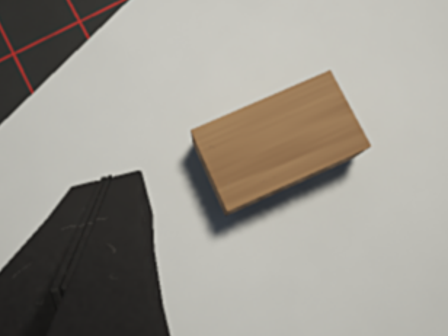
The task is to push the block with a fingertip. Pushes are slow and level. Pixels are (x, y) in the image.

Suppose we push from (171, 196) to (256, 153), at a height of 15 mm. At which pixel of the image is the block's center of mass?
(276, 144)

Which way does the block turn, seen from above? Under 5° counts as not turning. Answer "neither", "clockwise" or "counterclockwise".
neither
